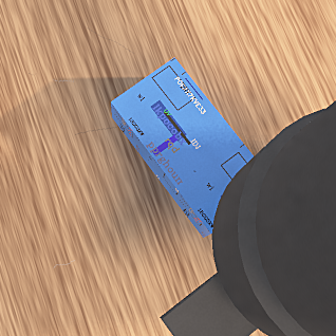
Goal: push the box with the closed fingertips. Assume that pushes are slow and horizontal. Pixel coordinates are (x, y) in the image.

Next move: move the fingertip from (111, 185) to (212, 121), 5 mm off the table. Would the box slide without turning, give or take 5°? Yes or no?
No
